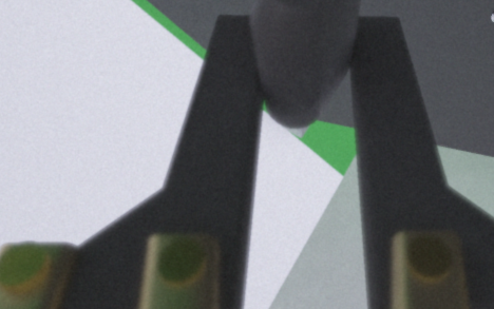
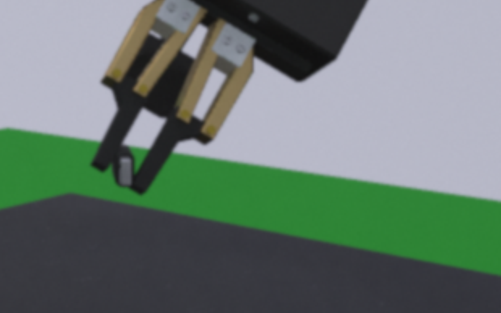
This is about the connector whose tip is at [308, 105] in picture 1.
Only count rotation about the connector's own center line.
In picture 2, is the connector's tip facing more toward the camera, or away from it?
Toward
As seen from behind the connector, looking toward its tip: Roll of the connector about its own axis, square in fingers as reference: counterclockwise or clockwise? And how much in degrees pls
31.2° clockwise
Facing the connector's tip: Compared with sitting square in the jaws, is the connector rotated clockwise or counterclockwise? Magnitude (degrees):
31.2° counterclockwise
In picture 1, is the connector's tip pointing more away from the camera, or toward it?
Away
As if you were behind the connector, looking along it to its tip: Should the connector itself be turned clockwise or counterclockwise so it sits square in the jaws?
Counterclockwise
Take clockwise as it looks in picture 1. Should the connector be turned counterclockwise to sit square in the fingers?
Yes
